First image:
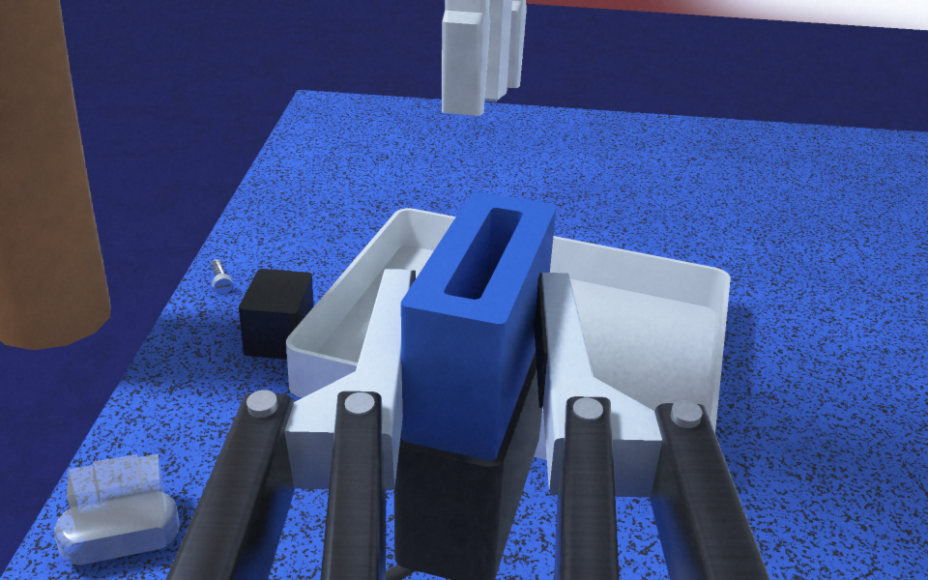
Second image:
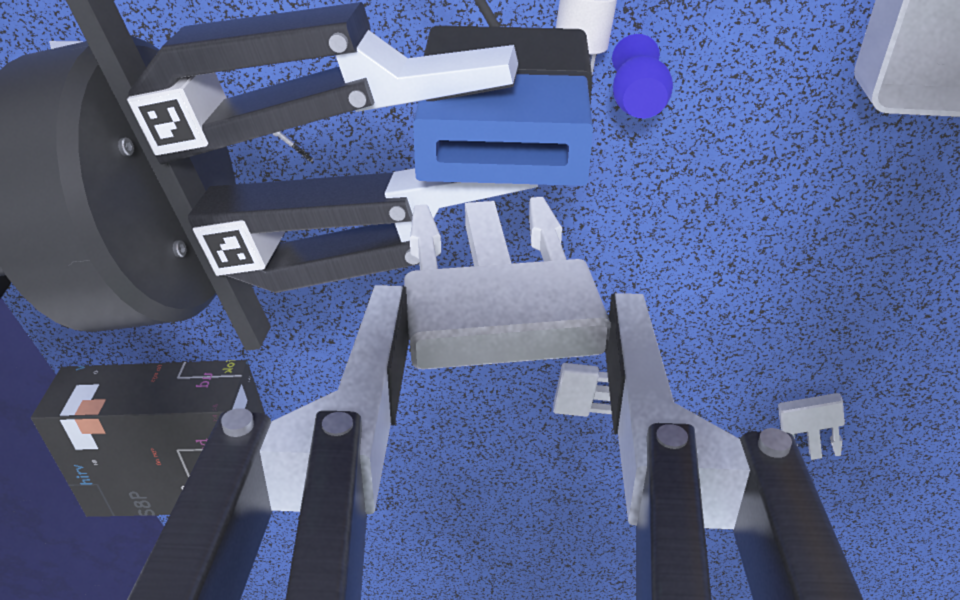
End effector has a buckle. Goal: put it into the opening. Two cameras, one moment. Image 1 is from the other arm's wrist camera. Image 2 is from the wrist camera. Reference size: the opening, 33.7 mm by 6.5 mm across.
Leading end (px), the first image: (484, 97)
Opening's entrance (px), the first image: (486, 249)
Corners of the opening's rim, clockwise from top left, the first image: (492, 206), (524, 212), (479, 300), (441, 293)
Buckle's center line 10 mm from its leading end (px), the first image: (487, 32)
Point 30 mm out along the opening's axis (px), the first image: (495, 88)
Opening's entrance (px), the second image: (502, 153)
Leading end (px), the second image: (479, 212)
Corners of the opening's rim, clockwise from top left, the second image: (435, 139), (569, 143), (567, 166), (436, 162)
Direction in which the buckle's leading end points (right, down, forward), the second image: [-0.12, -0.57, 0.81]
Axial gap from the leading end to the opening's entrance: 29.8 mm
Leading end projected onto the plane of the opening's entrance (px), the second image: (484, 150)
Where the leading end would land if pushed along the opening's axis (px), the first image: (476, 260)

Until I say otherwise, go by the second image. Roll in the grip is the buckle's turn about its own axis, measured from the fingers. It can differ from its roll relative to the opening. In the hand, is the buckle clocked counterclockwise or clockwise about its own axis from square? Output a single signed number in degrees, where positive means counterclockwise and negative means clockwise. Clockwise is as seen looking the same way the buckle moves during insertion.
+1

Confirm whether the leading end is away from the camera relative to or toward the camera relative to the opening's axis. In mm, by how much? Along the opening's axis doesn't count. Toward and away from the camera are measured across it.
Toward, 0.5 mm

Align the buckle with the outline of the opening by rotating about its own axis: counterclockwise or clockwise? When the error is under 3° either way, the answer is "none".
none

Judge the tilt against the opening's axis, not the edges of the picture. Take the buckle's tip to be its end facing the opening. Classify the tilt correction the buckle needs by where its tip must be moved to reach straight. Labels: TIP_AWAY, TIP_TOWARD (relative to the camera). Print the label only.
TIP_TOWARD

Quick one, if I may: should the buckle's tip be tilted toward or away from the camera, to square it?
Toward

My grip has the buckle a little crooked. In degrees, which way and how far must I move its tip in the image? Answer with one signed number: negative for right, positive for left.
-9°

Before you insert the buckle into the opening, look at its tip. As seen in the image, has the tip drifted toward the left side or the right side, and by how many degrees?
The left side, 9 degrees

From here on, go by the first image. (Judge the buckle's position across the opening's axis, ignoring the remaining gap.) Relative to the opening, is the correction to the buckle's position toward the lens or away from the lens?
Away from the lens
